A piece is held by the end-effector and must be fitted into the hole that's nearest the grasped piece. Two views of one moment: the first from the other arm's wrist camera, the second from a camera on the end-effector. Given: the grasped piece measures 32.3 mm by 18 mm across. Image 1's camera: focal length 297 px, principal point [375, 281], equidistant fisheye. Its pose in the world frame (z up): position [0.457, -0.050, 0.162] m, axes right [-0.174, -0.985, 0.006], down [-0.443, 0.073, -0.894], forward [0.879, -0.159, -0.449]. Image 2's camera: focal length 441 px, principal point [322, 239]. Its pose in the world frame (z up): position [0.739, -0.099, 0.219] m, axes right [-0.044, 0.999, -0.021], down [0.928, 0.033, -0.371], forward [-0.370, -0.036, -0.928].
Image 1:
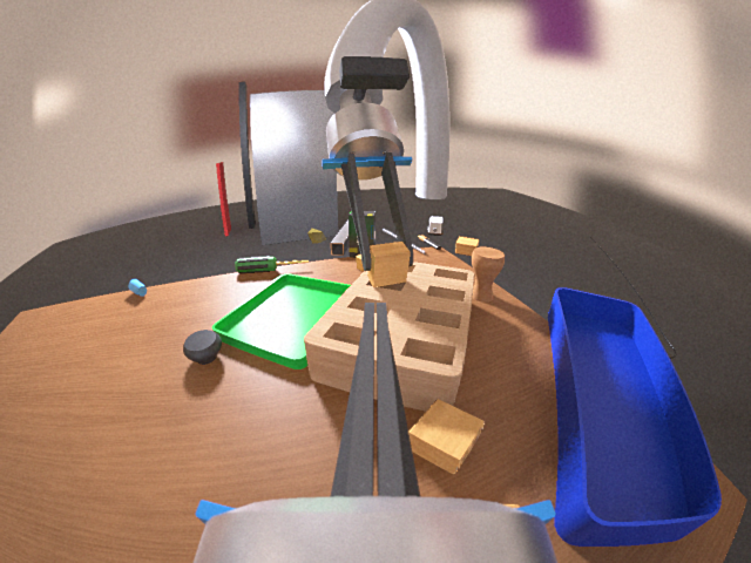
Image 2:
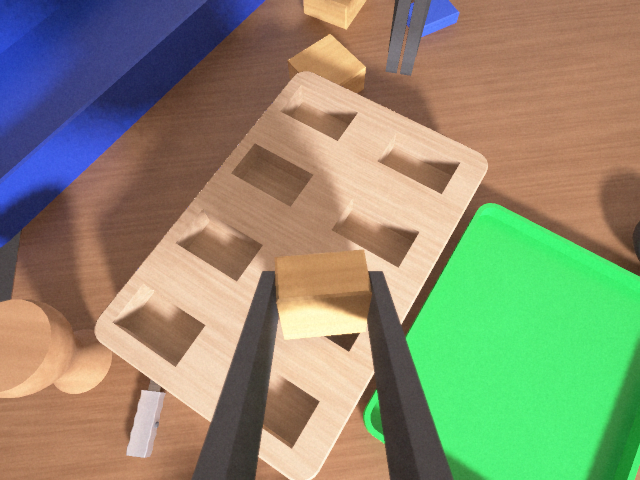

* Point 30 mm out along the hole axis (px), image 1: [386, 253]
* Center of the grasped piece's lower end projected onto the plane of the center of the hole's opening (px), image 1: [386, 281]
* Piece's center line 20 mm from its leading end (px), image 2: [322, 293]
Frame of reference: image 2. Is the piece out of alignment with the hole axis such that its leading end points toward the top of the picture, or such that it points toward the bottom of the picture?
Down
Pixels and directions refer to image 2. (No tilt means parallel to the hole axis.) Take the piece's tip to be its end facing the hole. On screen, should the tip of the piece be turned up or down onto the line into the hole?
up
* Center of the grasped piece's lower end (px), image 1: [386, 279]
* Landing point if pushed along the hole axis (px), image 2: [323, 317]
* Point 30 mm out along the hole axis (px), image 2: [324, 290]
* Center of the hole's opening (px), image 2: [326, 309]
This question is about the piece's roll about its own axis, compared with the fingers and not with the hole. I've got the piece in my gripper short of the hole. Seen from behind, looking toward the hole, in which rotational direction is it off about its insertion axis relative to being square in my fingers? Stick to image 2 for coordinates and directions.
Counter-clockwise
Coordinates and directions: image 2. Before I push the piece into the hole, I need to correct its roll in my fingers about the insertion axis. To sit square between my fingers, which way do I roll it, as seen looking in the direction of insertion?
Clockwise
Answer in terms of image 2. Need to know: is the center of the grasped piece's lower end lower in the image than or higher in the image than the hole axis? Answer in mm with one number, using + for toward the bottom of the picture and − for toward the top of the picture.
3
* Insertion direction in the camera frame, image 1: [-0.01, 0.89, 0.45]
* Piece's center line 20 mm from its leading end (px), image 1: [388, 262]
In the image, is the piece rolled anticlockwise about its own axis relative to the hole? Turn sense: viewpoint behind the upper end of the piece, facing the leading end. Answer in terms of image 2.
Yes
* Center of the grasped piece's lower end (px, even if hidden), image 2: [322, 316]
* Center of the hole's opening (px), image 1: [386, 283]
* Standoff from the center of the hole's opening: 2 mm
